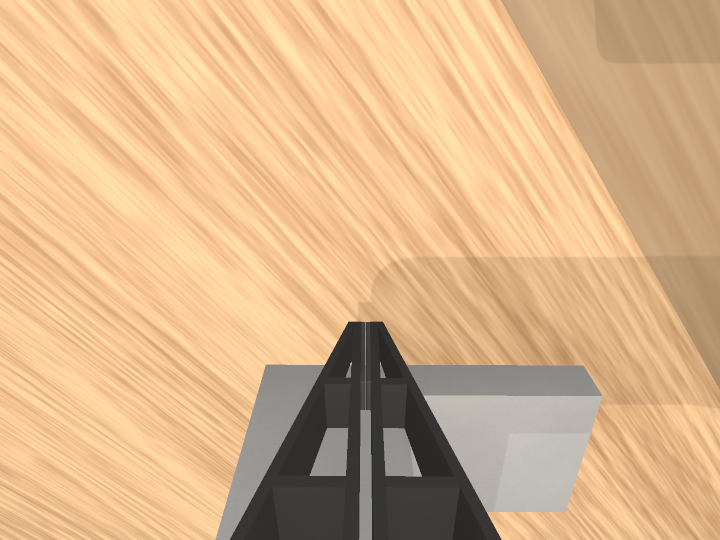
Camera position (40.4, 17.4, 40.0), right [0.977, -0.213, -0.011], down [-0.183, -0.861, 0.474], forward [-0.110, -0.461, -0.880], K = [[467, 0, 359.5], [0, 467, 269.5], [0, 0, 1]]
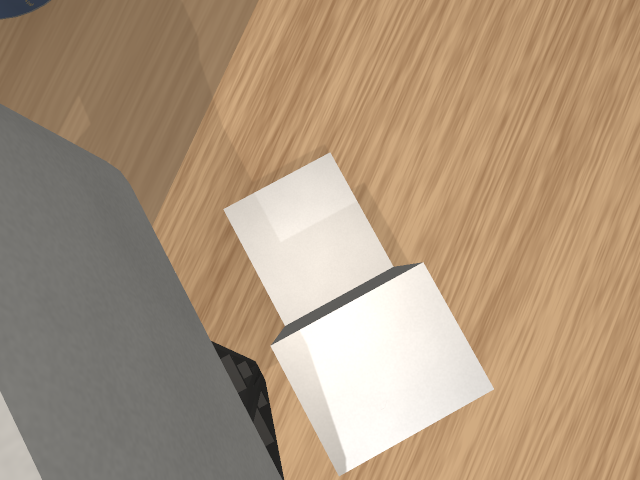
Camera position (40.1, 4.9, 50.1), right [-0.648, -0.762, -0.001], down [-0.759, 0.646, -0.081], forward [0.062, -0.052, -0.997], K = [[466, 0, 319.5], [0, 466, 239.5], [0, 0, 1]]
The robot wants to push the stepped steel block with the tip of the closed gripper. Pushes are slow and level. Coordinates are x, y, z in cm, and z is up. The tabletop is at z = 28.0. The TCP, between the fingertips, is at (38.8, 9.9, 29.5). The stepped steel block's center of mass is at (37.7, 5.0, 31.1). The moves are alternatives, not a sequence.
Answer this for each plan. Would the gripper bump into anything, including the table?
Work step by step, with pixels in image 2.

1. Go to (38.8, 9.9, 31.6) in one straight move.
Path of the gripper's tip: (251, 375) to (243, 386)
Height above the table: 1.5 cm to 3.6 cm
Nothing is in the way.
Answer: No.

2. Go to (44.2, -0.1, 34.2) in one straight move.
Path of the gripper's tip: (251, 375) to (351, 95)
Height above the table: 1.5 cm to 6.2 cm
After 2.1 cm, a finger hits the stepped steel block at (272, 346).
Answer: Yes.

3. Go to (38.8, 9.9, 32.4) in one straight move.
Path of the gripper's tip: (251, 375) to (240, 391)
Height above the table: 1.5 cm to 4.4 cm
Nothing is in the way.
Answer: No.

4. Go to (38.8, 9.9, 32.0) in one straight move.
Path of the gripper's tip: (251, 375) to (241, 389)
Height above the table: 1.5 cm to 4.0 cm
Nothing is in the way.
Answer: No.
